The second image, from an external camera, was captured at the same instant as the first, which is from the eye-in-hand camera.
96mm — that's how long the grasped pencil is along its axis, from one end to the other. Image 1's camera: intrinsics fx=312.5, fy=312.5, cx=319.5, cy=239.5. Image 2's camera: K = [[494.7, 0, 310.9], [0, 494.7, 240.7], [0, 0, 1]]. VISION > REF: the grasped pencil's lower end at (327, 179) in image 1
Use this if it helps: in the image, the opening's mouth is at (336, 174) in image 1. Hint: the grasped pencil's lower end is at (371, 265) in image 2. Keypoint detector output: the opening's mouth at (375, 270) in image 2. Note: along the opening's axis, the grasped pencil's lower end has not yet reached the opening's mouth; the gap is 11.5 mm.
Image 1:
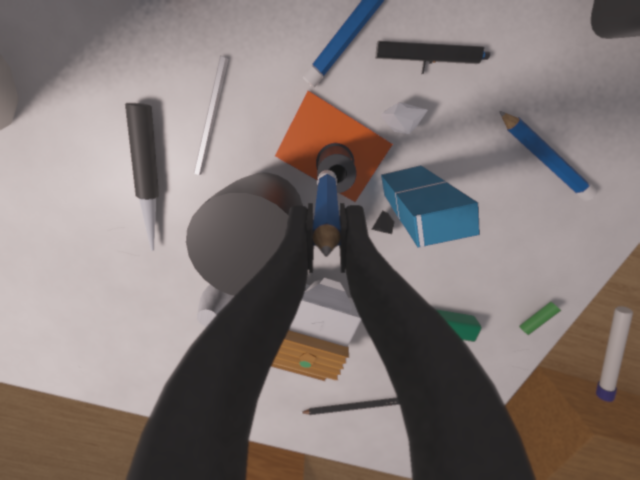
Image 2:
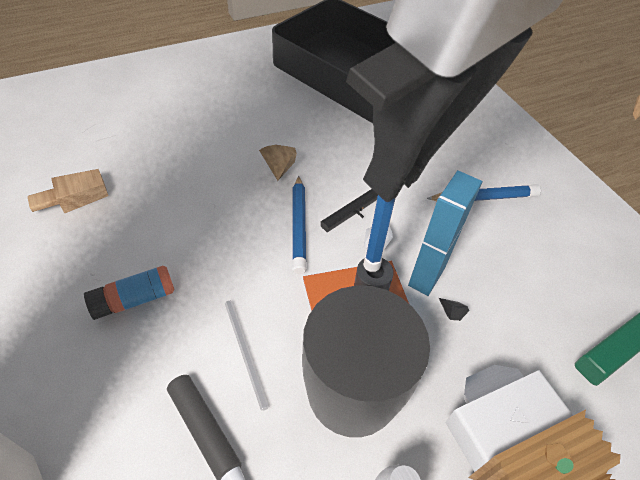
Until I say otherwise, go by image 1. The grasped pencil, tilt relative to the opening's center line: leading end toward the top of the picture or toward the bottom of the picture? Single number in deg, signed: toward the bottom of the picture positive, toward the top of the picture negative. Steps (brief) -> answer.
Leading end at (327, 179)
50 mm back along its center line: (326, 205)
If it were straight, that would be at (327, 205)
The difference has a component of 0.0 px toward the bottom of the picture
At about 2.31 px/mm, that's 0.0 / 2.31 = 0.0 mm
Its tail end leans asin(0.0 / 50) = 0° that way
Answer: 0
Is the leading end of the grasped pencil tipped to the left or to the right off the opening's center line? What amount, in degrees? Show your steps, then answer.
Leading end at (327, 179)
50 mm back along its center line: (326, 205)
If it were straight, that would be at (327, 205)
The difference has a component of 0.8 px to the left
At about 2.41 px/mm, that's 0.8 / 2.41 = 0.3 mm
Its tail end leans asin(0.3 / 50) = 0° that way
Answer: 0°
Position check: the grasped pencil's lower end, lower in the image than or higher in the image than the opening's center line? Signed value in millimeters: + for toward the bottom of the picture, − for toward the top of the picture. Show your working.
Leading end at (327, 179), opening at (336, 174)
Gap along the axis ≈ 11.5 mm
Pushed straight in, it lands at (327, 174)
Its miss has a component of 0.6 px toward the bottom of the picture
Scale that way ≈ 1.68 px/mm
Offset = 0.6 / 1.68 = 0.4 mm
Answer: 0.4
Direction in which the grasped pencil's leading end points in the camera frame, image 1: [0.02, -0.40, 0.92]
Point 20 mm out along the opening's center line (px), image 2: (379, 251)
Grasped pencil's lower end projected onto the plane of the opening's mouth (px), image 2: (369, 276)
